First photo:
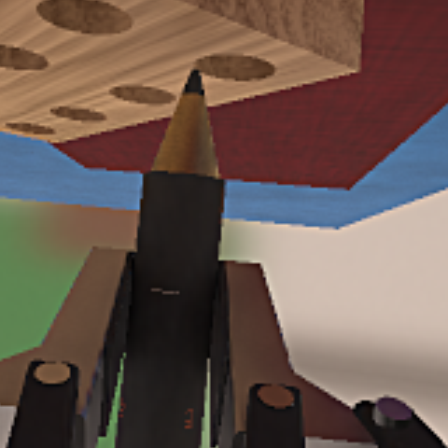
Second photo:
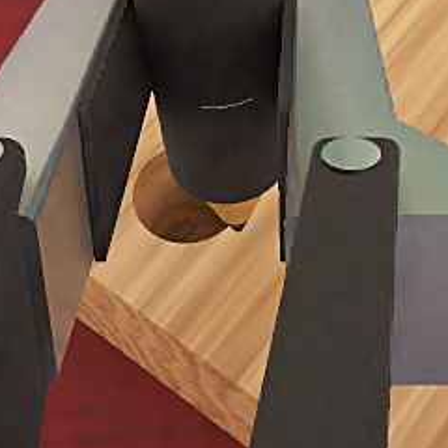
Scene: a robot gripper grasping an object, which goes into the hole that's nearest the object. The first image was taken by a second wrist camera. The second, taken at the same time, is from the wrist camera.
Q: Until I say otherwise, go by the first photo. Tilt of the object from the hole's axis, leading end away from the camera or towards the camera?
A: Towards
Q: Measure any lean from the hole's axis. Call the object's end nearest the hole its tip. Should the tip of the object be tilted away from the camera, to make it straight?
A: Yes
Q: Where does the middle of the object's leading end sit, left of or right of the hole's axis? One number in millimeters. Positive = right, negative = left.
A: -8.0
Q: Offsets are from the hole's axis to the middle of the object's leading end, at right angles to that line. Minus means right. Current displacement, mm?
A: 8.0 mm
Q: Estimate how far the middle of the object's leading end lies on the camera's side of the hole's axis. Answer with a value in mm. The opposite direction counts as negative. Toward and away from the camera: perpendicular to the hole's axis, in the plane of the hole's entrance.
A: +8.1
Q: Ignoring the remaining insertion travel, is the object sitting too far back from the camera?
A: No.
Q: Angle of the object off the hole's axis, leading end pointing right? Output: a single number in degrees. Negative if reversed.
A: 0
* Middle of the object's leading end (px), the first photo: (195, 70)
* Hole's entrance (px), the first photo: (234, 68)
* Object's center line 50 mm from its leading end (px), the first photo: (170, 320)
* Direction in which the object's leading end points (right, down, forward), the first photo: [0.10, -0.99, 0.08]
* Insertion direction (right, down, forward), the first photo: [0.10, -0.99, 0.11]
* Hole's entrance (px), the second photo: (188, 192)
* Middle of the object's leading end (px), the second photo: (237, 227)
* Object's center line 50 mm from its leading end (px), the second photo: (213, 17)
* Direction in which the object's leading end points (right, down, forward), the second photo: [0.00, 0.61, 0.79]
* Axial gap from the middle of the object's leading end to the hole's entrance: 3.7 mm
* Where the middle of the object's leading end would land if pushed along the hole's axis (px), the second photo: (239, 238)
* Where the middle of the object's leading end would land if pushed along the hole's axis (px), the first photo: (197, 52)
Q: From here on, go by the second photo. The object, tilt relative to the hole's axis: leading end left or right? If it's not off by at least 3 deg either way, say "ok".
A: ok
